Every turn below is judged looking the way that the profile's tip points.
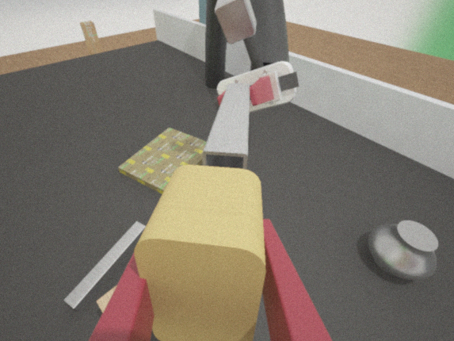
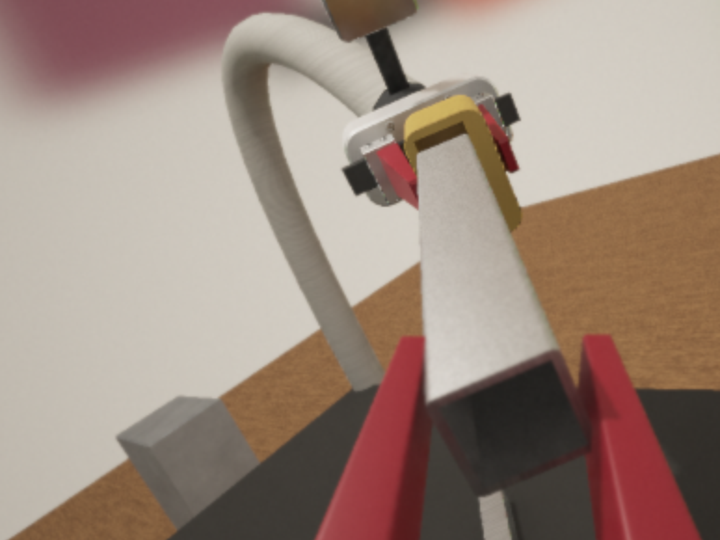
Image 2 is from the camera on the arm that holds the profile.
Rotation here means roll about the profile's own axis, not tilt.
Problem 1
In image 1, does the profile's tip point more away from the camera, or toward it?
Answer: Toward

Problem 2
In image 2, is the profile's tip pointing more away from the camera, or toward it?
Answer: Away

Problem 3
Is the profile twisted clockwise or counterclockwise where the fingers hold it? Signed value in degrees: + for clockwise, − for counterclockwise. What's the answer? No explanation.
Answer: -20.7

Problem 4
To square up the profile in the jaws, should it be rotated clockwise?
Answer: Yes
